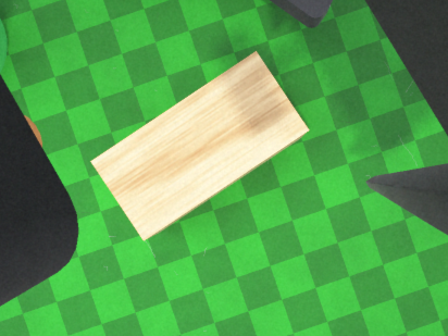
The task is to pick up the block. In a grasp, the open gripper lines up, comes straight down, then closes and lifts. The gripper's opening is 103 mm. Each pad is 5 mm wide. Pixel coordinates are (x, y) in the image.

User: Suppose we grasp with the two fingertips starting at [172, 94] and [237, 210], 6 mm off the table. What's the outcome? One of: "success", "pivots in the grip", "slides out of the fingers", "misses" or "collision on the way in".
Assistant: success
